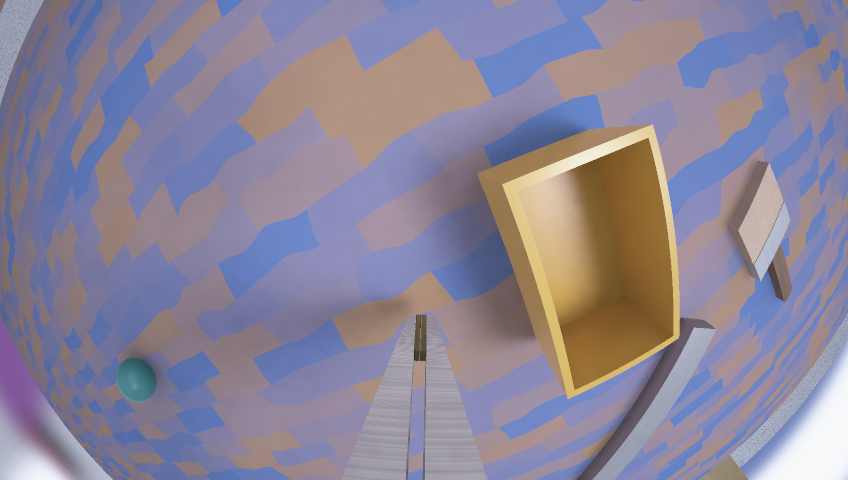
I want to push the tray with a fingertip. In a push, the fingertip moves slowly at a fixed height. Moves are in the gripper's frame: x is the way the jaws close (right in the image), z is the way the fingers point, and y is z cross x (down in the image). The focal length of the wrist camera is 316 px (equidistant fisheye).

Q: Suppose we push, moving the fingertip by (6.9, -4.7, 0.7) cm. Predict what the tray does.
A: It slides, and turns clockwise by about 20° (seen from above).
